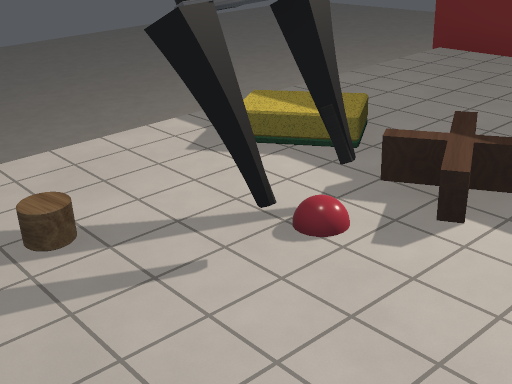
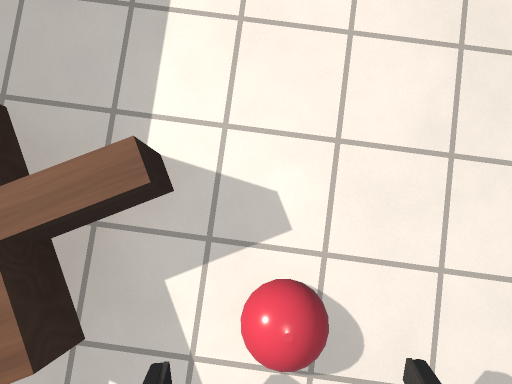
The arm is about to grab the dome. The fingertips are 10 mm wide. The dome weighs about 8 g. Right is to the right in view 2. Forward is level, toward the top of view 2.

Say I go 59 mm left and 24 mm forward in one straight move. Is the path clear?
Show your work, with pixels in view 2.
Path of the gripper's tip: (287, 369) to (120, 299)
Height above the table: 26 mm to 26 mm
After 40 mm, a finger hits the cross-shaped piece at (31, 369).
Answer: No
